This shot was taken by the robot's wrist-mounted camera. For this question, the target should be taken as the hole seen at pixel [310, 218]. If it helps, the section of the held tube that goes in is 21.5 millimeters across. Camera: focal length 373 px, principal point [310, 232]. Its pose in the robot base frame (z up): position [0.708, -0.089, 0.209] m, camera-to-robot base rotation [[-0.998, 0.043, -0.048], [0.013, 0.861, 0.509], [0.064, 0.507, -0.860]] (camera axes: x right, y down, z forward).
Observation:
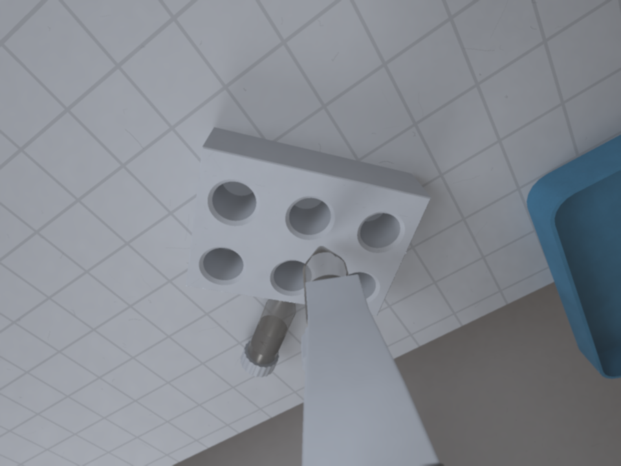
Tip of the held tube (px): [321, 250]
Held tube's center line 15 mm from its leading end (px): [324, 266]
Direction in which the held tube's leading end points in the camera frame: [-0.06, -0.49, 0.87]
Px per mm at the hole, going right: 1.9
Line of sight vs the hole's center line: 29°
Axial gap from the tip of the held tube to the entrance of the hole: 8 mm
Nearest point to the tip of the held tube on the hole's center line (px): [311, 226]
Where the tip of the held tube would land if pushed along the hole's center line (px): [320, 241]

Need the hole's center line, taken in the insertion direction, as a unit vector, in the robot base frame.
[0.00, 0.00, -1.00]

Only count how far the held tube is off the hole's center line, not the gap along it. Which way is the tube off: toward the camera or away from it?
Away from the camera, 15 mm.

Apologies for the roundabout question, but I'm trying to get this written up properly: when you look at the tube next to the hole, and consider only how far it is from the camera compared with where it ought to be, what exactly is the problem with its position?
It's too far from the camera

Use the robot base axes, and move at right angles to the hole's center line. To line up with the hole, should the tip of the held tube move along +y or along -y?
-y

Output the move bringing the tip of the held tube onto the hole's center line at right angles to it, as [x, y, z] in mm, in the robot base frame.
[5.2, -14.6, 0.0]

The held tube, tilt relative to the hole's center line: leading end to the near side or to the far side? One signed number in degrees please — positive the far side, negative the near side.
1

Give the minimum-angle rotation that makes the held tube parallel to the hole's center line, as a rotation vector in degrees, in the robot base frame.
[-1, 0, 0]
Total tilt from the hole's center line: 1°
